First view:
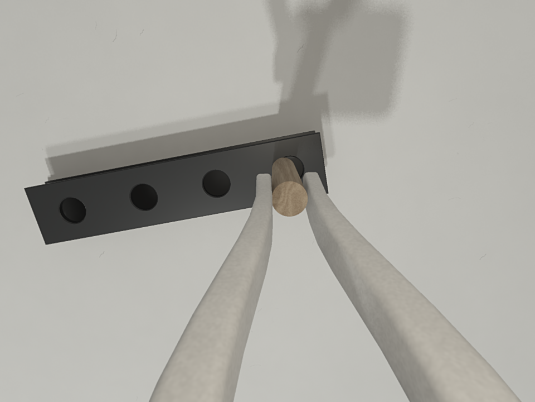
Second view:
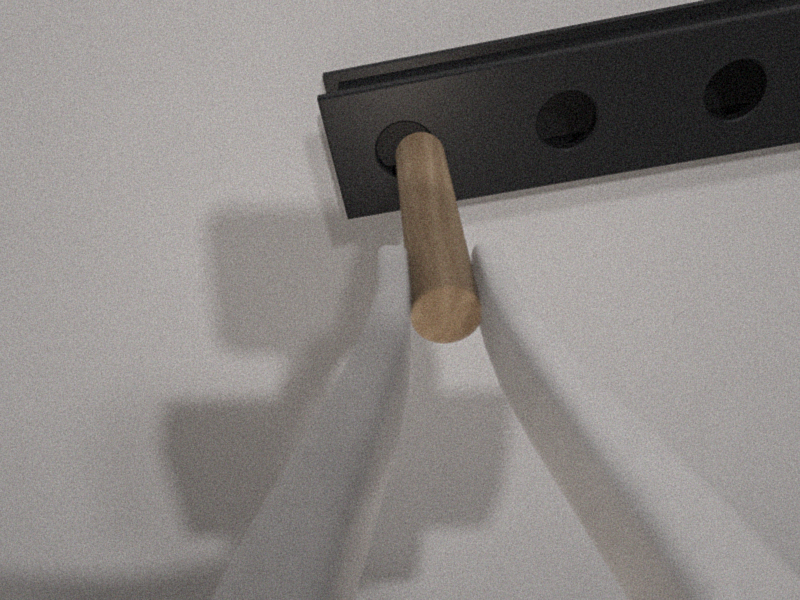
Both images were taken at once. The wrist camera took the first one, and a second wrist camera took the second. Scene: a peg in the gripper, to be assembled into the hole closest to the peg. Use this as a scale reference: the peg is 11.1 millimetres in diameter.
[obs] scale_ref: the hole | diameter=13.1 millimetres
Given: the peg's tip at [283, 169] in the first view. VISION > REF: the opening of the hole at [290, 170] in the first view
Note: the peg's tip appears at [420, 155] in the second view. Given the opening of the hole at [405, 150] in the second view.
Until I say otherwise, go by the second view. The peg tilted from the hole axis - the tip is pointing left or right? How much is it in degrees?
left, 1°
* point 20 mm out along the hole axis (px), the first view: [293, 177]
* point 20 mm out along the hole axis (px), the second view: [408, 190]
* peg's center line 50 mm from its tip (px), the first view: [288, 192]
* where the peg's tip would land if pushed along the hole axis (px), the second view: [419, 153]
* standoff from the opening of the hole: 1 mm
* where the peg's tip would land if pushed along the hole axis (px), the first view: [283, 168]
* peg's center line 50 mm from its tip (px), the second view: [440, 280]
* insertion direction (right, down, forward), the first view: [-0.01, -0.25, 0.97]
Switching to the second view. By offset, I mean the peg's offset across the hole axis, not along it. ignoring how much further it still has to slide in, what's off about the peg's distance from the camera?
it's too far
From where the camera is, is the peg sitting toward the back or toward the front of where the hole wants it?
back
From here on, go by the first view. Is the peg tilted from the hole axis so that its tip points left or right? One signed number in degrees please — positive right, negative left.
1
